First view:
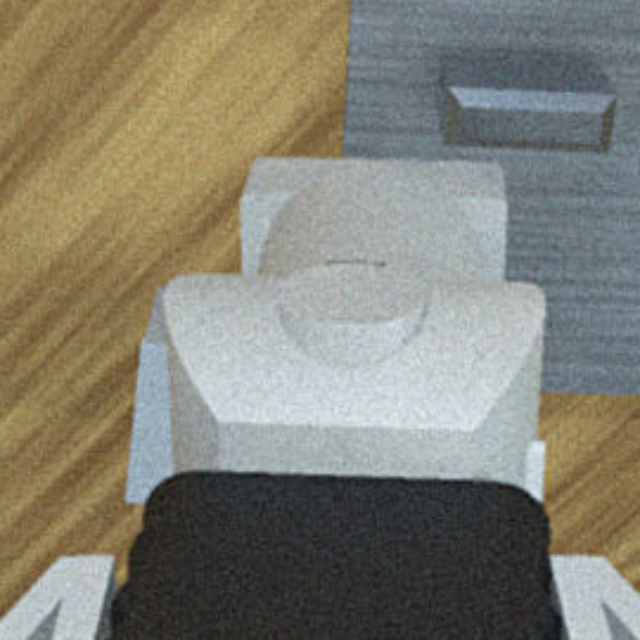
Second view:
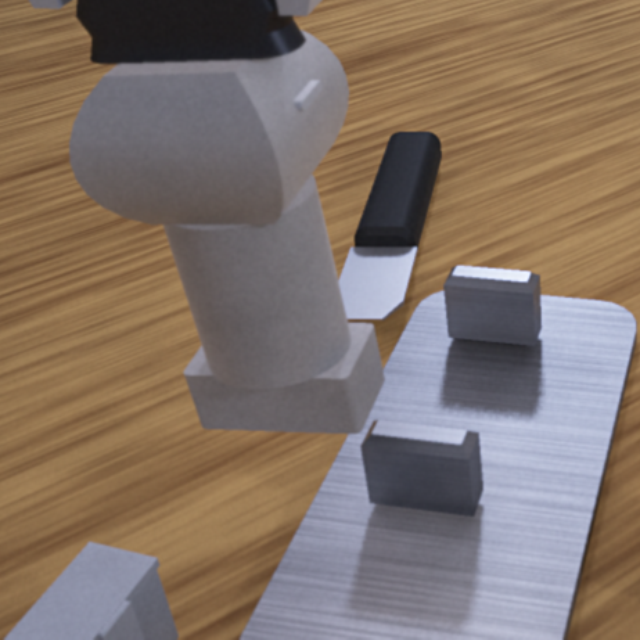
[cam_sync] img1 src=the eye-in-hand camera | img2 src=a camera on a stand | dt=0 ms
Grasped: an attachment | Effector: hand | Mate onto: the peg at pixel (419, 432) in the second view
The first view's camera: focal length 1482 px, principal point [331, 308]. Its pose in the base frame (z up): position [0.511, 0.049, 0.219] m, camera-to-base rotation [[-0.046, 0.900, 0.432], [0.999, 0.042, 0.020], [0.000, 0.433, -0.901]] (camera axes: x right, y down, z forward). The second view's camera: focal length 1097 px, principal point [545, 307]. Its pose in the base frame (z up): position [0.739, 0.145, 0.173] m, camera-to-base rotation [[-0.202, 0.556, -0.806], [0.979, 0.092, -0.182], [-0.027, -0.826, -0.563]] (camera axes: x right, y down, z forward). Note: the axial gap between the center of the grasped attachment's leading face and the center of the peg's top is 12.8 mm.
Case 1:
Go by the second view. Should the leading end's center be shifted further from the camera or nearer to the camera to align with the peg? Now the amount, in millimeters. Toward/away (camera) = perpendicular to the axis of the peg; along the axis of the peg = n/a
0 mm

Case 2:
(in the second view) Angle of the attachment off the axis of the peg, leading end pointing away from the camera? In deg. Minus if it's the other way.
-2

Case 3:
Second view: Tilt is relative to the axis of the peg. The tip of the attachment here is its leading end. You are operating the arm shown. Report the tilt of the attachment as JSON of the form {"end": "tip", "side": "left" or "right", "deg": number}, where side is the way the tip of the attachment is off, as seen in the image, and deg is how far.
{"end": "tip", "side": "right", "deg": 3}

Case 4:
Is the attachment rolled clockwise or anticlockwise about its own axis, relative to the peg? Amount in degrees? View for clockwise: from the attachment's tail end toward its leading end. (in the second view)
3° anticlockwise

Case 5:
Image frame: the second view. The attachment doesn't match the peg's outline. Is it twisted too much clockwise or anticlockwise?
anticlockwise

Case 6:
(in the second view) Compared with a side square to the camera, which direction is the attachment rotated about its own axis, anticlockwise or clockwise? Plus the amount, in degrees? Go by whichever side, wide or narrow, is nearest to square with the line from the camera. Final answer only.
29° clockwise
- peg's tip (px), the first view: [531, 125]
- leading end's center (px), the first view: [376, 222]
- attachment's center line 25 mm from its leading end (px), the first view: [368, 302]
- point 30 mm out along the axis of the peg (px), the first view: [562, 206]
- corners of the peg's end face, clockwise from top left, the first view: [463, 106], [603, 112], [599, 143], [460, 137]
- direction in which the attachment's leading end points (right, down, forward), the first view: [0.07, -0.43, 0.90]
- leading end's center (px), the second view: [295, 403]
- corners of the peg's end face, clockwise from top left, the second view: [378, 420], [466, 430], [461, 444], [371, 433]
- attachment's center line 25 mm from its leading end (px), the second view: [265, 296]
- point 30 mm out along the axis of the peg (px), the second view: [404, 312]
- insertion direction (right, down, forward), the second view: [0.03, 0.83, 0.56]
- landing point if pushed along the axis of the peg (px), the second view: [305, 452]
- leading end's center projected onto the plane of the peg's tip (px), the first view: [373, 187]

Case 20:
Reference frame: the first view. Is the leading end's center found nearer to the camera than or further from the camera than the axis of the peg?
further

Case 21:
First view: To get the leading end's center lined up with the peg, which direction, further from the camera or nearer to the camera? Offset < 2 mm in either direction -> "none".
nearer
